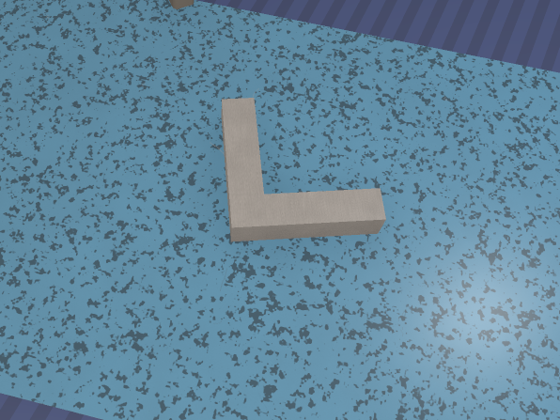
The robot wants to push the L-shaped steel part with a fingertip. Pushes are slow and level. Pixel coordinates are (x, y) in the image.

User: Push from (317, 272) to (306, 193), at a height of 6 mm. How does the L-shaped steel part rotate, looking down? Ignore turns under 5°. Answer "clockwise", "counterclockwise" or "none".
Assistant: counterclockwise

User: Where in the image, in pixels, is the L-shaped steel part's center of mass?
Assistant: (276, 187)
